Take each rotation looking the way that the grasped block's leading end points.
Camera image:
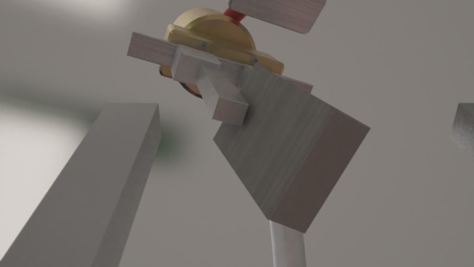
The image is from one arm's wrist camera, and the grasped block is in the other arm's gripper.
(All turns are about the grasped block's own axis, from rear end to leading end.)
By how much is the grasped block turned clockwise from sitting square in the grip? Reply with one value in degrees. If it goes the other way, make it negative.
-12

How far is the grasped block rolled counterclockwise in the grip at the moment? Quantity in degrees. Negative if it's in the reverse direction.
12
